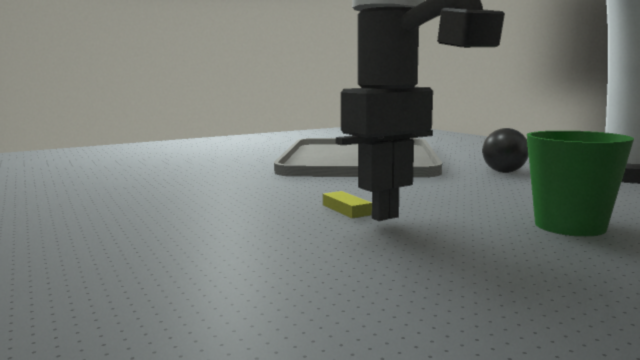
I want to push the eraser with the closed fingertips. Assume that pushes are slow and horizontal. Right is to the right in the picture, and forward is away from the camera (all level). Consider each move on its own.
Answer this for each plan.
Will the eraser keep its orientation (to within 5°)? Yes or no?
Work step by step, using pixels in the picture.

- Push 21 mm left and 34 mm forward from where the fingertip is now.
Center of mass: [346, 204]
Path: [385, 217] to [357, 207]
The line of the push goes through the center of mass.
That leaves almost no lever to turn it.
Answer: Yes

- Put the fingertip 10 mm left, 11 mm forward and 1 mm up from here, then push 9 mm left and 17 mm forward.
Center of mass: [346, 204]
Path: [372, 213] to [360, 208]
The line of the push goes through the center of mass.
That leaves almost no lever to turn it.
Answer: Yes

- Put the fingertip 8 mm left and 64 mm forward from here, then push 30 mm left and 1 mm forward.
Center of mass: [346, 204]
Path: [368, 200] to [337, 200]
Looking along the push, its line passes 15 mm right of the center of mass.
Pushing on the right turns it counterclockwise.
Answer: No

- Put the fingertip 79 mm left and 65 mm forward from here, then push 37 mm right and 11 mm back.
Center of mass: [346, 204]
Path: [296, 200] to [335, 202]
Looking along the push, its line passes 1 mm left of the center of mass.
The fingertip meets that side 44° from head-on, so it slides along it, and the force ends up left of the center of mass.
That turns it clockwise.
Answer: No

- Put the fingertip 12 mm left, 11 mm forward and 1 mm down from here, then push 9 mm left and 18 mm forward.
Center of mass: [346, 204]
Path: [370, 216] to [359, 210]
The line of the push goes through the center of mass.
That leaves almost no lever to turn it.
Answer: Yes
